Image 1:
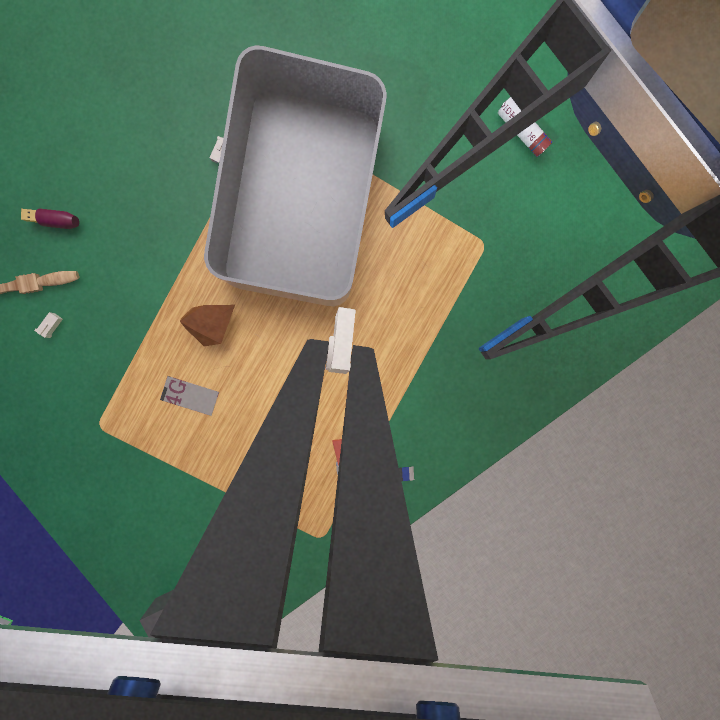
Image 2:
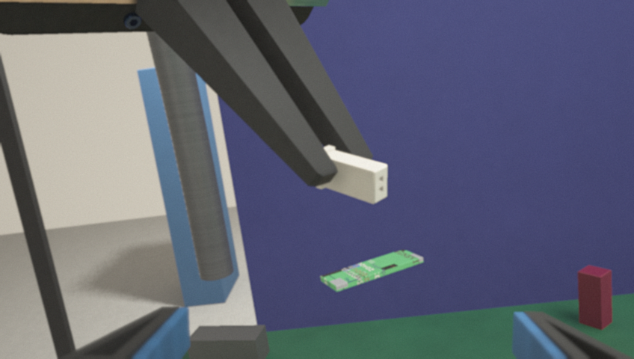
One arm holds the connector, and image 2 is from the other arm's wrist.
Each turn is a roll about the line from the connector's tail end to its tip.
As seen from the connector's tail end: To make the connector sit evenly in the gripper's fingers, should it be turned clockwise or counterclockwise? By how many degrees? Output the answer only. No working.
5 degrees counterclockwise
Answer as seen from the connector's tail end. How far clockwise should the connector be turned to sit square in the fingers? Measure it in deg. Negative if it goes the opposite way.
-5
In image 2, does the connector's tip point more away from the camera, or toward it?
Toward
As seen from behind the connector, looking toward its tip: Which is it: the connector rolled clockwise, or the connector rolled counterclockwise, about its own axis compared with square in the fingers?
Clockwise
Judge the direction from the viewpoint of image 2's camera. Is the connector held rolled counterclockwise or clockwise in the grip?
Counterclockwise
